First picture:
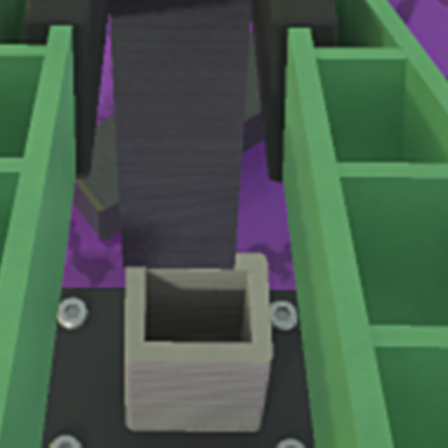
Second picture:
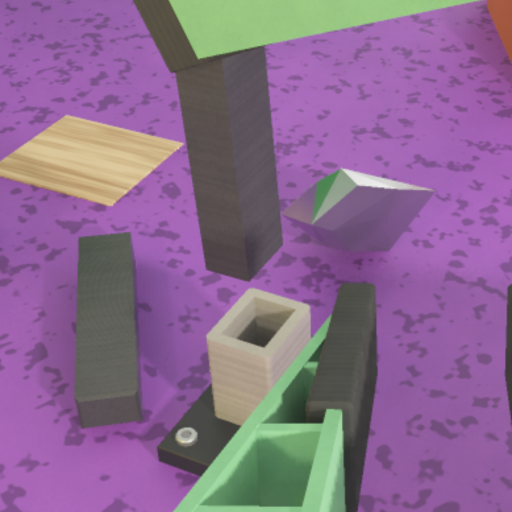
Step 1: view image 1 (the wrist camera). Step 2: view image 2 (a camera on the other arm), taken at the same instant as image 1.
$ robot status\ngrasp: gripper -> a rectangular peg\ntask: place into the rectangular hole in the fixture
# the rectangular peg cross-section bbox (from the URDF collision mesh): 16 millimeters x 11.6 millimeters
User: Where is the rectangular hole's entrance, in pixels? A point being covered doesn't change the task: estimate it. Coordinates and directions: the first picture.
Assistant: [197, 305]
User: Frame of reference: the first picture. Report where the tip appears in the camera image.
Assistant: [178, 236]
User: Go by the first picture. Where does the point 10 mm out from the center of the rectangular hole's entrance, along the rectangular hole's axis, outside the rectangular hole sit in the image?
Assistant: [199, 275]
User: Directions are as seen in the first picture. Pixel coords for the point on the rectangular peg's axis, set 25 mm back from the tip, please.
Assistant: [179, 137]
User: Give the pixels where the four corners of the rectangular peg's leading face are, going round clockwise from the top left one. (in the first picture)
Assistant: [131, 206], [226, 208], [227, 266], [129, 265]
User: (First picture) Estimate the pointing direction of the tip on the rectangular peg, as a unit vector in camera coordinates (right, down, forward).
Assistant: [0.02, 0.71, 0.70]
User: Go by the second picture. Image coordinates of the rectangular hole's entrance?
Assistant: [259, 321]
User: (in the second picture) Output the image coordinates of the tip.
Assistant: [245, 260]
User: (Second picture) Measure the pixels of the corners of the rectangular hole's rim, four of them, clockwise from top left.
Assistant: [254, 296], [296, 309], [264, 348], [220, 334]
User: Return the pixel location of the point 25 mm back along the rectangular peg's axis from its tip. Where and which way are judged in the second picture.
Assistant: [234, 168]
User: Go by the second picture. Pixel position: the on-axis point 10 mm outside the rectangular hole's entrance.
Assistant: [257, 290]
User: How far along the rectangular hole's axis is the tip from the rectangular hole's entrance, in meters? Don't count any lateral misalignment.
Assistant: 0.021 m
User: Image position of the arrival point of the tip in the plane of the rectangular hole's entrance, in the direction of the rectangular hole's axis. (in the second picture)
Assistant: [251, 328]
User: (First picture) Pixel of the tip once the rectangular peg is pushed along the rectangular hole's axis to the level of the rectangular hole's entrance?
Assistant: [176, 302]
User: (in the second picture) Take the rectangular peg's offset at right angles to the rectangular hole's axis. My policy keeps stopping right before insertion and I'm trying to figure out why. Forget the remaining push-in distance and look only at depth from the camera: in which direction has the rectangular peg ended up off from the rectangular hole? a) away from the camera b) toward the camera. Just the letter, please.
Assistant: b
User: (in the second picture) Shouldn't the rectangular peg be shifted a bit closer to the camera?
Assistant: No
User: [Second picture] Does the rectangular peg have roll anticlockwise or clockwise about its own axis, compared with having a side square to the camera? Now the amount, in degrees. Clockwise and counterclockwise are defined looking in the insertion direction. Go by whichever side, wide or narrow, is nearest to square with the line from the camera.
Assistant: Clockwise, 35 deg
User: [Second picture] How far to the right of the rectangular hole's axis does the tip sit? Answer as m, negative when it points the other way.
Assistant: -0.002
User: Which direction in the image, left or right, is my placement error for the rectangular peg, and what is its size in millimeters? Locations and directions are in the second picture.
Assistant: Left, 2 mm
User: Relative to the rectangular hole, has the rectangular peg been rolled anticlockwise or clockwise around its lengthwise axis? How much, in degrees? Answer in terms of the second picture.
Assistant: Clockwise, 1 deg
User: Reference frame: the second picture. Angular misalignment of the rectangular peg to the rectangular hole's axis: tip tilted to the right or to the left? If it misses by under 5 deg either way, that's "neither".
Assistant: neither
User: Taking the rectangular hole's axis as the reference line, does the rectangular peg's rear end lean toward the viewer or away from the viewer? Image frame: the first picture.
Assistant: Away
